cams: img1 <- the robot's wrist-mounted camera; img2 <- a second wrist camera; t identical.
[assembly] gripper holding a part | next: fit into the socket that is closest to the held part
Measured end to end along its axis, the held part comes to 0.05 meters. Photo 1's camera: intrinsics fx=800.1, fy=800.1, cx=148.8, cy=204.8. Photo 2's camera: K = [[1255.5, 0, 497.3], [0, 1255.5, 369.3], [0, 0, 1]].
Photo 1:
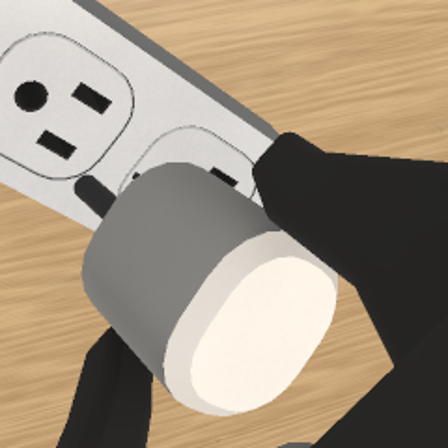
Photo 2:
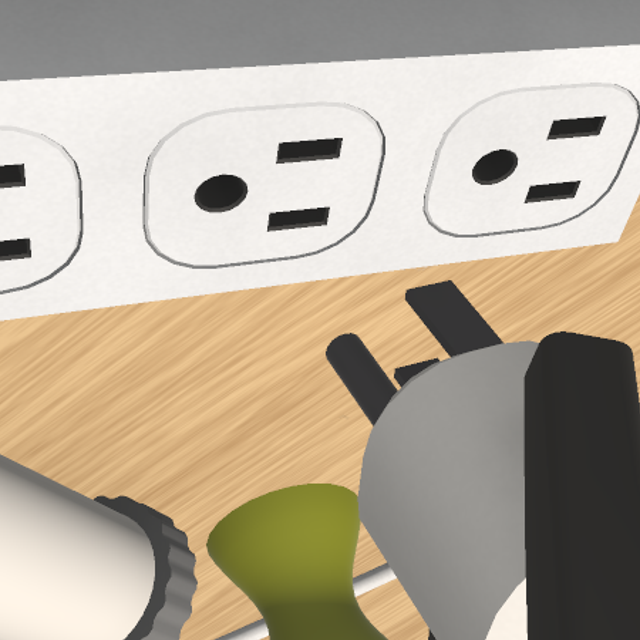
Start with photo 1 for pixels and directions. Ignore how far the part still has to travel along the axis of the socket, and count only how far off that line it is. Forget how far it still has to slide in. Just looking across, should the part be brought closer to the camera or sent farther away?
closer

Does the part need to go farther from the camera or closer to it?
Closer to the camera, by 9 mm.

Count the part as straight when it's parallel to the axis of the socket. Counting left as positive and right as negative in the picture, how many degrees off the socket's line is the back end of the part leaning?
-14°

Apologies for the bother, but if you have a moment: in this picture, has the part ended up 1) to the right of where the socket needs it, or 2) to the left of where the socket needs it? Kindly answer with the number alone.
1

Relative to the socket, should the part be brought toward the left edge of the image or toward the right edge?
It should be brought toward the left edge.

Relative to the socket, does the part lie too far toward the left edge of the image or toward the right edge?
It lies too far toward the right edge.
